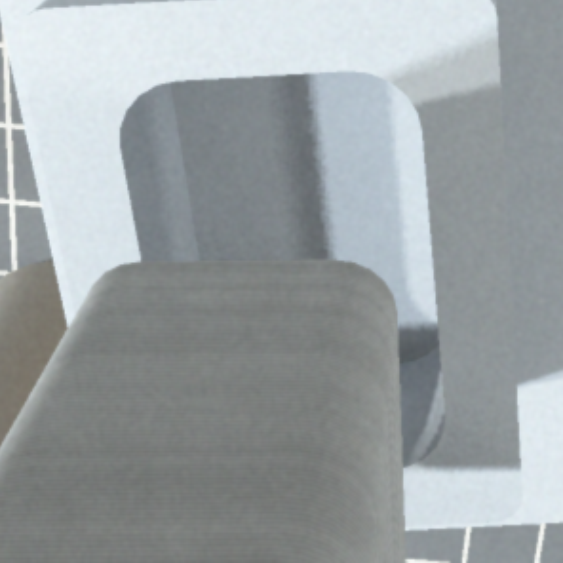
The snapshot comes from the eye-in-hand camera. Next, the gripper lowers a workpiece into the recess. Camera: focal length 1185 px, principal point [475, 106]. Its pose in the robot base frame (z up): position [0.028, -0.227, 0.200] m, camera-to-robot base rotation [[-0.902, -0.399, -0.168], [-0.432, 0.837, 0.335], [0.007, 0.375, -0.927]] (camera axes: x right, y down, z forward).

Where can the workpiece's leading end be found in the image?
[256, 473]
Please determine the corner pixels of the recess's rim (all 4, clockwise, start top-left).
[108, 84], [416, 67], [449, 467], [182, 481]
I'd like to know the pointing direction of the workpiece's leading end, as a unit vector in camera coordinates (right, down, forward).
[-0.01, -0.37, 0.93]
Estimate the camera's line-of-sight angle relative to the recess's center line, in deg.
32
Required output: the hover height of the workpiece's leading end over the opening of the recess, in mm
16.5
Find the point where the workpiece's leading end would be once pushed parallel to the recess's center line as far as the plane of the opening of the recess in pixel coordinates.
[287, 349]
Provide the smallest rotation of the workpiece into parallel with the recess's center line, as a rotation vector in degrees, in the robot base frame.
[0, 0, 0]
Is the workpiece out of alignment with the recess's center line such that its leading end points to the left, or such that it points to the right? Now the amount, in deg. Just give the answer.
0°
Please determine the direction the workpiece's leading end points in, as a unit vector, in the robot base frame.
[0.00, 0.00, -1.00]
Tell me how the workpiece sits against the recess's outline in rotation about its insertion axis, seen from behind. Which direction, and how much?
Clockwise, 3 degrees
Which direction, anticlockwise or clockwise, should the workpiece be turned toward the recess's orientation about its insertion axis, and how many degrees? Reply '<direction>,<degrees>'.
anticlockwise,3
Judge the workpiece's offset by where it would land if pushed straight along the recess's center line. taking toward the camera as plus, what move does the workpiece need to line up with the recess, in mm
+5.9 mm
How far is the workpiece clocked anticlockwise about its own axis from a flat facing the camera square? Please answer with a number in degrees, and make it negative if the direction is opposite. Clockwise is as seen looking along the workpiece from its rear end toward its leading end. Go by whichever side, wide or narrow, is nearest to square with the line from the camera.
15
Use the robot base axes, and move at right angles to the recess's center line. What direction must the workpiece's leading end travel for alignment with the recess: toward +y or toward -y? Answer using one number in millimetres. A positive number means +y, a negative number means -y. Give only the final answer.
-5.7
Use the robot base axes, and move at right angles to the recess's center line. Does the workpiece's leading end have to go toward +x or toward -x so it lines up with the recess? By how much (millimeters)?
2.0 mm +x
